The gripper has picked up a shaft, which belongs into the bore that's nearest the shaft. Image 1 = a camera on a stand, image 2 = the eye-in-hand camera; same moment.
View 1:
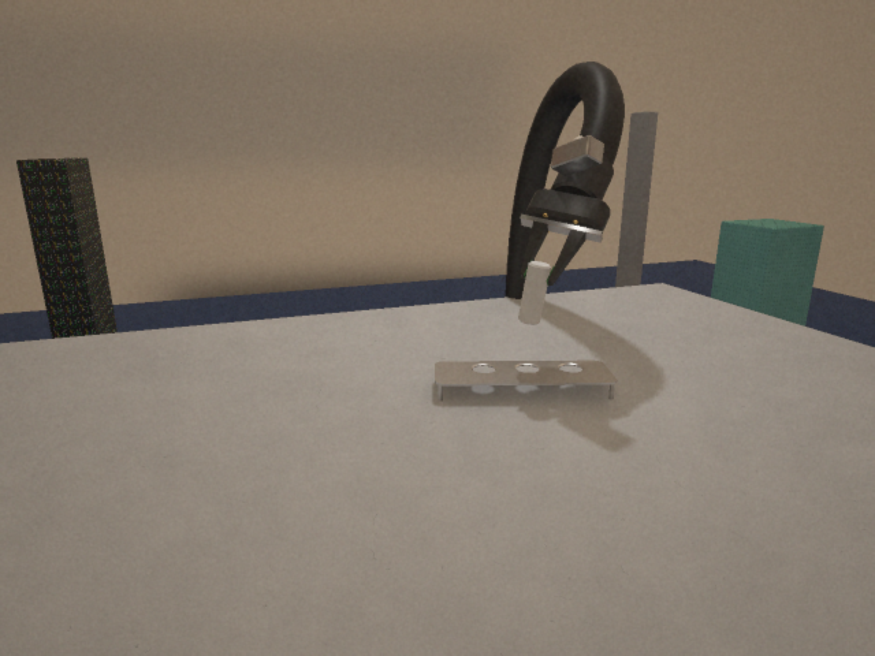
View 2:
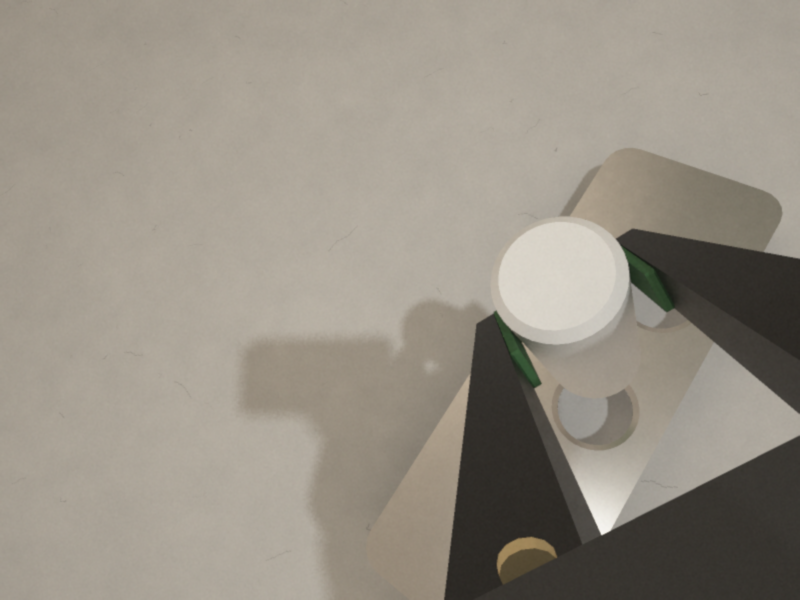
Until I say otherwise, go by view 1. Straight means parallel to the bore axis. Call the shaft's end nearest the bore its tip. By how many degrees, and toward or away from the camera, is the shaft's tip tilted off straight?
2.1 degrees, away from the camera.
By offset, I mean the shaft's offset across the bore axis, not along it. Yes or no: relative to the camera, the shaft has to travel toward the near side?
No
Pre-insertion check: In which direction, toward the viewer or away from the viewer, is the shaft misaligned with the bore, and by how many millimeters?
Toward the viewer, 2.3 mm
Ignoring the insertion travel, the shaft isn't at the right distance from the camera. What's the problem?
It's too close to the camera.
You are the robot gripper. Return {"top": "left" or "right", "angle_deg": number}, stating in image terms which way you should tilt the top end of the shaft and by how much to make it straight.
{"top": "left", "angle_deg": 8.0}
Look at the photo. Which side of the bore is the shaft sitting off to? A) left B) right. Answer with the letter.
A
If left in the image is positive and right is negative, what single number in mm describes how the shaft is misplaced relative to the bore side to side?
+1.2 mm
